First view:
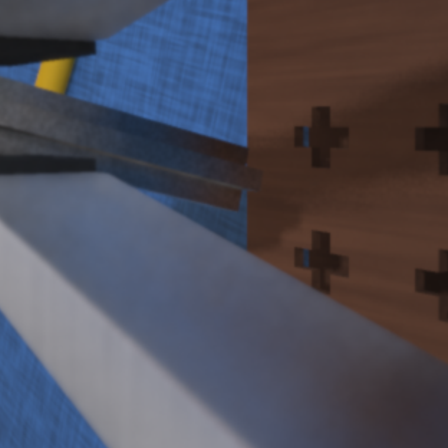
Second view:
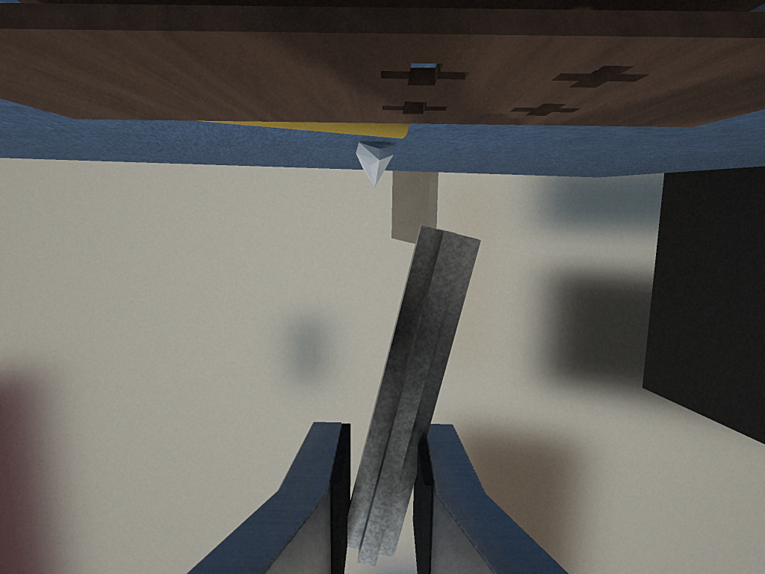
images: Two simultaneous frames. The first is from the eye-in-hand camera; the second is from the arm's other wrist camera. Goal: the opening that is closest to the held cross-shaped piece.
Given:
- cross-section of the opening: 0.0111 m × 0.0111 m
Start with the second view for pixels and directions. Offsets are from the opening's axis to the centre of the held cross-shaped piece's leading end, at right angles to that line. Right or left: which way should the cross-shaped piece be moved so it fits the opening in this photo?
left
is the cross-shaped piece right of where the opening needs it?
yes
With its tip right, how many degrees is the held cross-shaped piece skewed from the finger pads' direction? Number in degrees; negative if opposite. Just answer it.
13
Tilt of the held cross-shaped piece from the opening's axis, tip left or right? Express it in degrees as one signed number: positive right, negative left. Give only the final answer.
13
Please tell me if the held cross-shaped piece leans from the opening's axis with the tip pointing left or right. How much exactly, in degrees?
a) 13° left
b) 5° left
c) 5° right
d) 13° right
d
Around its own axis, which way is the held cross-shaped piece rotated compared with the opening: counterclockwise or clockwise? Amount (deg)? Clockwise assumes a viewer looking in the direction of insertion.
0°
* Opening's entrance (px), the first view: (320, 137)
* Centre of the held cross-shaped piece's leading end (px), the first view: (235, 179)
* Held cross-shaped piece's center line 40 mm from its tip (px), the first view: (36, 126)
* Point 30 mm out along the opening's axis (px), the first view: (192, 138)
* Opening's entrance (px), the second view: (414, 108)
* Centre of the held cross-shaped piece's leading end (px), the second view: (450, 232)
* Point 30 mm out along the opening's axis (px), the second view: (410, 279)
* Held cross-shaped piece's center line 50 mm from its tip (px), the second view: (384, 483)
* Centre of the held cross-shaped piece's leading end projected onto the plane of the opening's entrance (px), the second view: (454, 108)
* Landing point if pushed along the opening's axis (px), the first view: (324, 175)
